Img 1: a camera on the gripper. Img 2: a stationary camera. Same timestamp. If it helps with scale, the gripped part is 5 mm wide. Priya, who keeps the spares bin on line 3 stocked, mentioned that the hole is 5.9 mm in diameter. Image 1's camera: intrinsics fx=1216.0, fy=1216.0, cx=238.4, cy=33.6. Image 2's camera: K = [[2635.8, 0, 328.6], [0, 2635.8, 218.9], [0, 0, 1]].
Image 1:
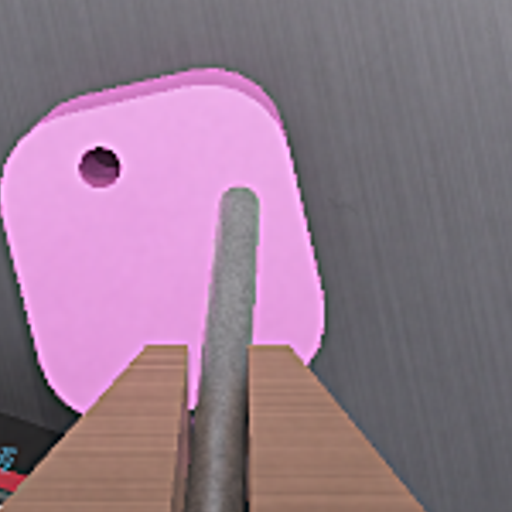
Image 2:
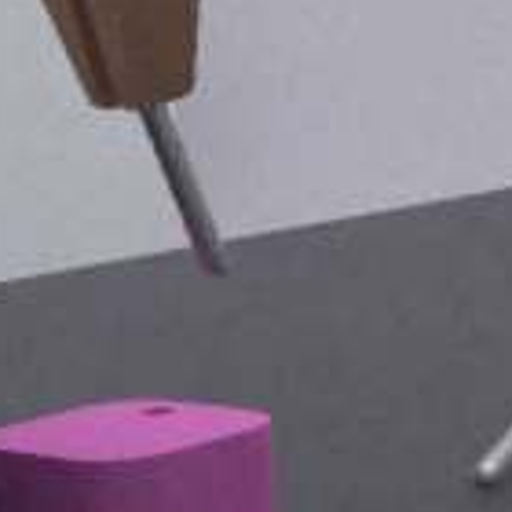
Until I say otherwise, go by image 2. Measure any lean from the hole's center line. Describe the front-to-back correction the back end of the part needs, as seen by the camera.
Leaning away from the camera
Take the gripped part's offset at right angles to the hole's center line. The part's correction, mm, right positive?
-12.3 mm
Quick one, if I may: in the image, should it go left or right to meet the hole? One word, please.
left
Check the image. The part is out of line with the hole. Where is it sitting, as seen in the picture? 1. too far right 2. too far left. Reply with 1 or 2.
1
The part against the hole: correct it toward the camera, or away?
away
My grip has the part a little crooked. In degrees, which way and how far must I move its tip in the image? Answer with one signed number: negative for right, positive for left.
18°
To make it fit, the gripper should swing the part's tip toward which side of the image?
Left
